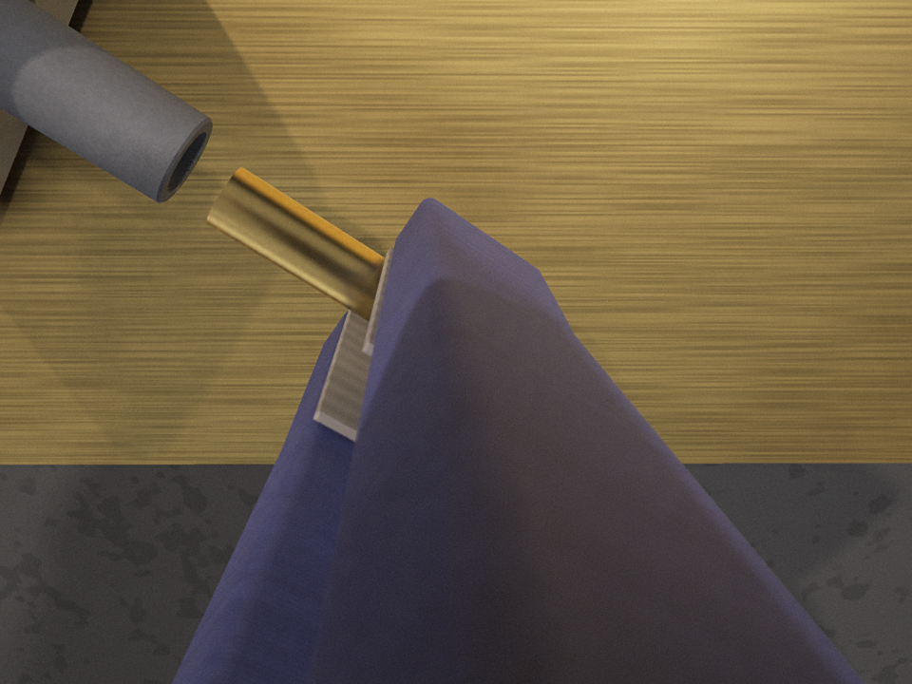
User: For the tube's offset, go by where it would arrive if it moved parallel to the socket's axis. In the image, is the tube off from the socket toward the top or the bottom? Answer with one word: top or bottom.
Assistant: bottom

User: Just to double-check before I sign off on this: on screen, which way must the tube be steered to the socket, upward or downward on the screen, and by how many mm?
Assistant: Upward, 1.2 mm

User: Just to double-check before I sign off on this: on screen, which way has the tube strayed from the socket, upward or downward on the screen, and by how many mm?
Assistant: Downward, 1.2 mm

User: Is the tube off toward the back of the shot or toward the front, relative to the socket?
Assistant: Toward the front

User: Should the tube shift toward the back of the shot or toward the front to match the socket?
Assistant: Toward the back

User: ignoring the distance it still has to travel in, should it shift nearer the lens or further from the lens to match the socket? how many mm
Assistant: further from the lens, 3.3 mm
